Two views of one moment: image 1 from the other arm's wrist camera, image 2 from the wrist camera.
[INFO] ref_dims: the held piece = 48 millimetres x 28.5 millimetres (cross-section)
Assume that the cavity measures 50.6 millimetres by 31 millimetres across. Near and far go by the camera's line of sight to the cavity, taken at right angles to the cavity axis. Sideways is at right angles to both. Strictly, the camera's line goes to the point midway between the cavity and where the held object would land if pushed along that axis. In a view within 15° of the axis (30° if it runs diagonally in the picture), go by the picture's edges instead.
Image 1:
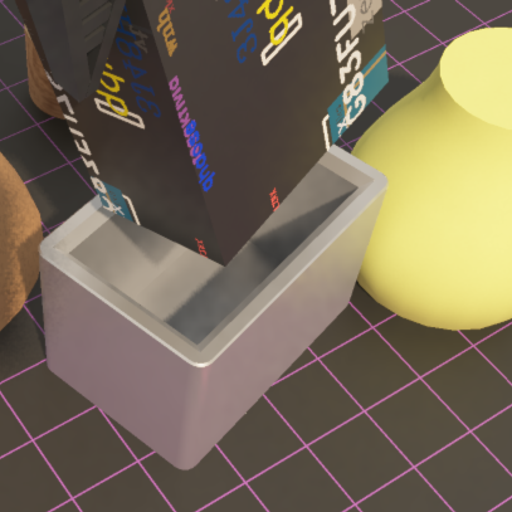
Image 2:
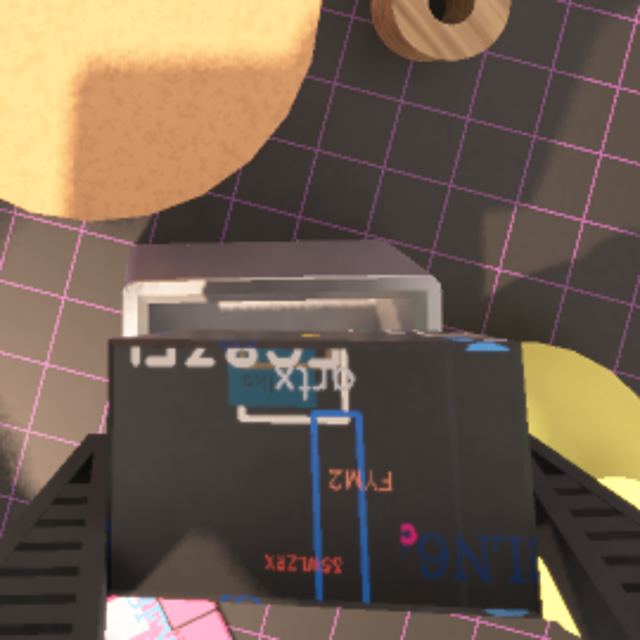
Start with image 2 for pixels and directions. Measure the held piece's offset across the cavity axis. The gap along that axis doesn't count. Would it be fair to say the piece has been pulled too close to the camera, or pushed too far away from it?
pushed
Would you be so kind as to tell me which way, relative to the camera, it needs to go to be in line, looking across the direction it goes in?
Toward the camera
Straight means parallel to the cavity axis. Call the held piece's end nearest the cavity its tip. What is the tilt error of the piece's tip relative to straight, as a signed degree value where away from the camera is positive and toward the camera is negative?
+16°
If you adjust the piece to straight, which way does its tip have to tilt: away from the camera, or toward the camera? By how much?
Toward the camera, 16 degrees
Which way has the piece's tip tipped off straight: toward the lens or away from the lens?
Away from the lens, by 16°.
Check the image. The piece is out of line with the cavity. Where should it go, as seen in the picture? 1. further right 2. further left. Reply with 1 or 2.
2
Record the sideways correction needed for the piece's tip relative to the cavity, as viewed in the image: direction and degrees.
Left, 4°
